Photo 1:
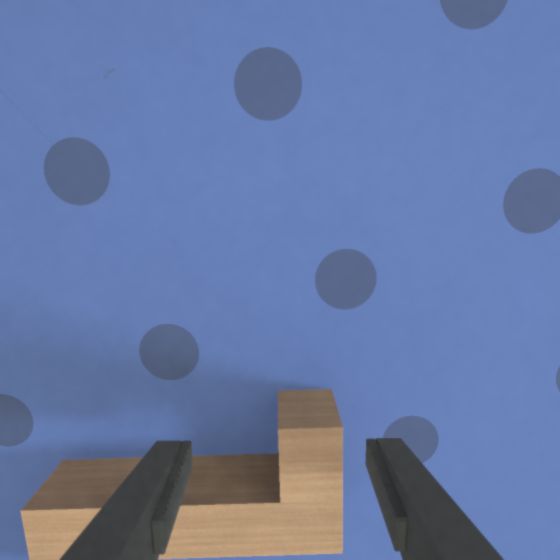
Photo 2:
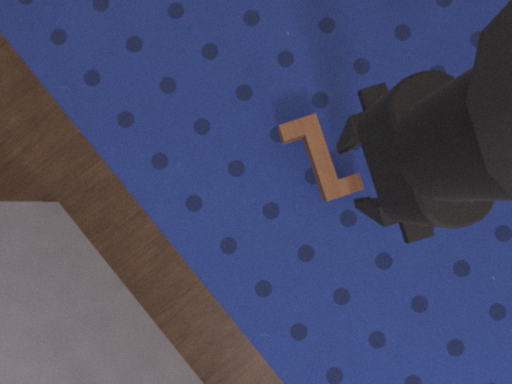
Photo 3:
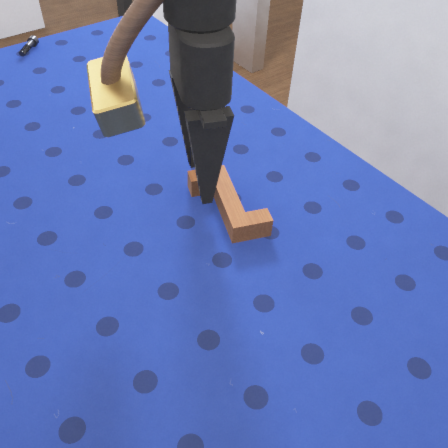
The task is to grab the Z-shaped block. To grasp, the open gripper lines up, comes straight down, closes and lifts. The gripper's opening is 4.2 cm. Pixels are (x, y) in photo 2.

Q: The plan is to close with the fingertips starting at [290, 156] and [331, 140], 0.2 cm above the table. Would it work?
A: Yes
